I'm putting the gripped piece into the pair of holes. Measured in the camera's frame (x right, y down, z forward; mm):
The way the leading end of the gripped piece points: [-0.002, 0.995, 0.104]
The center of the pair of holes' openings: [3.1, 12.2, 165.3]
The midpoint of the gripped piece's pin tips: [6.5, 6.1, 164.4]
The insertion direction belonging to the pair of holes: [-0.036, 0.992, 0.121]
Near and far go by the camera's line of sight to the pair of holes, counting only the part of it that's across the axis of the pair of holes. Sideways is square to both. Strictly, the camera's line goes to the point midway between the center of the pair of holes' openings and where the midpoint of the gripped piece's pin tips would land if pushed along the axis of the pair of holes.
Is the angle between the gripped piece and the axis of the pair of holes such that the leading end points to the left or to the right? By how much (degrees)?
right, 1.9°
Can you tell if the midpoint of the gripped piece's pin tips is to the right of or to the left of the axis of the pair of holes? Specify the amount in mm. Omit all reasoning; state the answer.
right, 3.2 mm
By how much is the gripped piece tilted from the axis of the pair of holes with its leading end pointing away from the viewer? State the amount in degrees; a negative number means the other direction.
-0.9
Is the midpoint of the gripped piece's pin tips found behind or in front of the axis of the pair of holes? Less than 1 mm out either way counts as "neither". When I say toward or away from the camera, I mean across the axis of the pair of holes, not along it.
neither
